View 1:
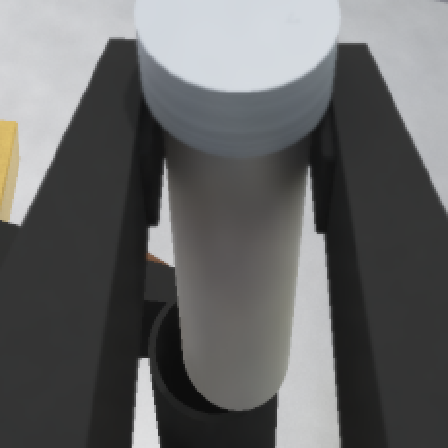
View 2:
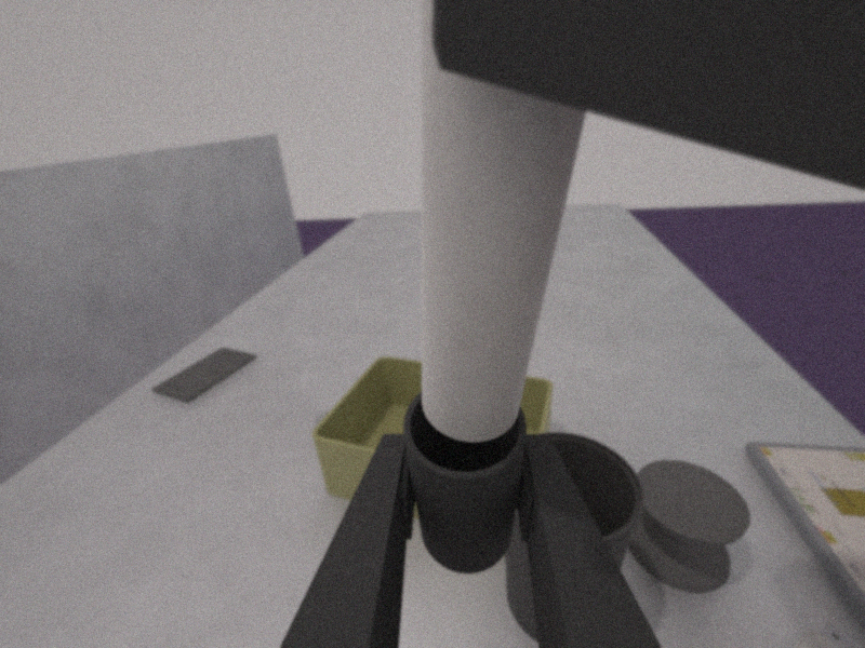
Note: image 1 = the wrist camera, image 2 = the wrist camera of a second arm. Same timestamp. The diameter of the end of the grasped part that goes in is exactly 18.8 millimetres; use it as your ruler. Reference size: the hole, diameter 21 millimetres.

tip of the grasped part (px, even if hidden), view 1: (235, 351)
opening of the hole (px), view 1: (213, 347)
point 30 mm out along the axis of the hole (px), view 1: (209, 248)
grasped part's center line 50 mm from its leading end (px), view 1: (236, 193)
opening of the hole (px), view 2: (464, 422)
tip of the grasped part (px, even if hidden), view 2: (469, 403)
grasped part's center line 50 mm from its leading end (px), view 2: (498, 138)
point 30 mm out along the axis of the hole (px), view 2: (461, 295)
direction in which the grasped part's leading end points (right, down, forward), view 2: [-0.01, 0.76, 0.65]
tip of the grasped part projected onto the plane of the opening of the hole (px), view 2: (469, 406)
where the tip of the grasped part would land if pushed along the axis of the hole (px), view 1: (235, 353)

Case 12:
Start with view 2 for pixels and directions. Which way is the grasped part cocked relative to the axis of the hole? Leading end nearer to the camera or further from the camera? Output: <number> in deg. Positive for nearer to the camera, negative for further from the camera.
0

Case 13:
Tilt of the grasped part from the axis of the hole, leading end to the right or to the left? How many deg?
left, 4°

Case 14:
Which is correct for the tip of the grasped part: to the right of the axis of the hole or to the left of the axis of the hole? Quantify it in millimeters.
right, 1.1 mm

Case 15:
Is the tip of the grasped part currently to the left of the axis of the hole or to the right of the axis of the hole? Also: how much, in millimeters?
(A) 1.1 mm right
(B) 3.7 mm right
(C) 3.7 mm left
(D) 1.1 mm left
A

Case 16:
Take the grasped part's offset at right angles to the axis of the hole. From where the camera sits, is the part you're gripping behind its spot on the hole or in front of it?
Behind

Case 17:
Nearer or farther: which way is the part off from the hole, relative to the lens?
Farther

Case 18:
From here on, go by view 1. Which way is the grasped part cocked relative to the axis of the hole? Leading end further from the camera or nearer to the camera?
further

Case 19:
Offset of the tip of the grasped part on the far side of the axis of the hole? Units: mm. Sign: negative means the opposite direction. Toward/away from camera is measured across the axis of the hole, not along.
-1.0

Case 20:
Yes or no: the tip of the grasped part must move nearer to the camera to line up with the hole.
no
